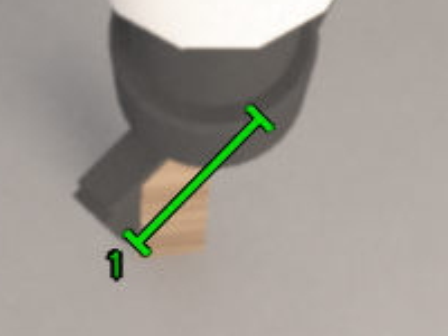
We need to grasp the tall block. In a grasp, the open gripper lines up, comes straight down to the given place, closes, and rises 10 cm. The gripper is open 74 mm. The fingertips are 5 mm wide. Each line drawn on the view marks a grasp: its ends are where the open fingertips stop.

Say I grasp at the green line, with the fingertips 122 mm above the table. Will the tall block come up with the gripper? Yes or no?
No
